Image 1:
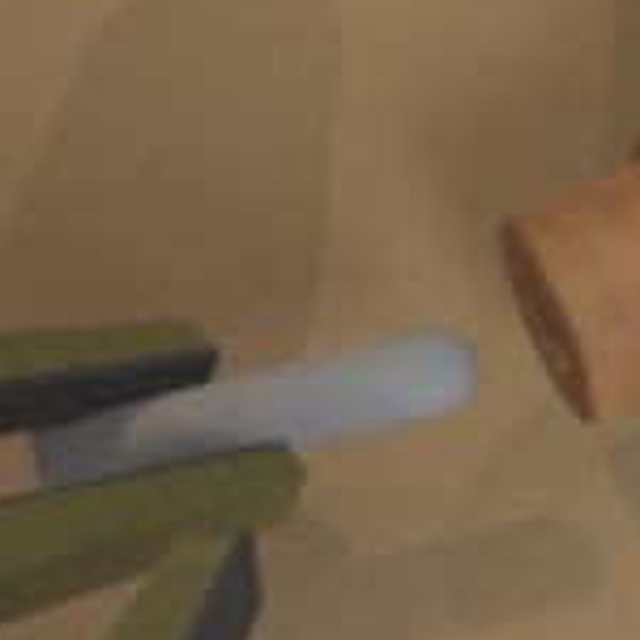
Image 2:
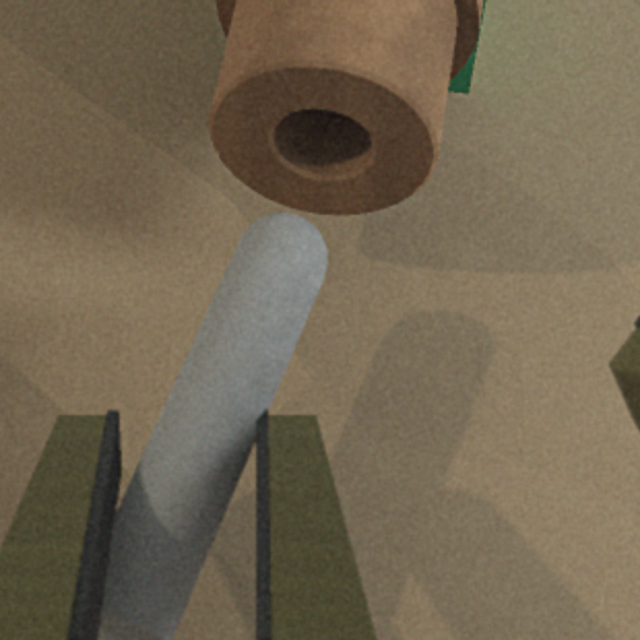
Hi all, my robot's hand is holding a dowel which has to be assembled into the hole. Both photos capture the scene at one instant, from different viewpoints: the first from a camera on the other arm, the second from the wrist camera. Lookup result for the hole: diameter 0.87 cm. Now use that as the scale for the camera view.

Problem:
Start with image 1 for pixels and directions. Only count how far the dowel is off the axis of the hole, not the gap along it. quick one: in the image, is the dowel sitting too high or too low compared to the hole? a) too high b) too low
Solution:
b
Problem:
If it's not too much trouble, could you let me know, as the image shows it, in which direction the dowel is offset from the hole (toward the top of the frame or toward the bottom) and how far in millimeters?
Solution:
Toward the bottom of the frame, 0.6 mm
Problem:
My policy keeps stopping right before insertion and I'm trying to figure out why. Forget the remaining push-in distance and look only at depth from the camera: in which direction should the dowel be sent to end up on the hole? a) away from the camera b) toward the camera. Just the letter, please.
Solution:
b
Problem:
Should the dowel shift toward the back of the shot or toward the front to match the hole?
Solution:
Toward the front
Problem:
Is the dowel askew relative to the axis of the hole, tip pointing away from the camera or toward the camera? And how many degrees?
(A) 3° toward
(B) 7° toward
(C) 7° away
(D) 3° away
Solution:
B
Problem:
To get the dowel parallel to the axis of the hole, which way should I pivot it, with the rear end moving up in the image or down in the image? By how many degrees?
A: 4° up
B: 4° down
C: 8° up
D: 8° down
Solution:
D
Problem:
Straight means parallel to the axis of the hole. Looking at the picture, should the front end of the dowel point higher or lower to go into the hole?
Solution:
higher
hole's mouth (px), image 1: (544, 324)
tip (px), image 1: (478, 359)
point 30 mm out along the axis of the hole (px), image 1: (234, 456)
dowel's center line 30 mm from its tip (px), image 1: (155, 444)
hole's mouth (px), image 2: (322, 145)
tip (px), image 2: (296, 224)
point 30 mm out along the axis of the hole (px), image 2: (264, 447)
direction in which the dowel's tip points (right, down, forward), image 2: [0.35, -0.85, 0.39]
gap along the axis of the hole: 6.4 mm
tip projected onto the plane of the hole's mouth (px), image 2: (308, 165)
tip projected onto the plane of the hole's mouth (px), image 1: (541, 332)
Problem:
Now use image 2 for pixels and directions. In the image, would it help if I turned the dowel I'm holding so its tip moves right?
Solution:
No
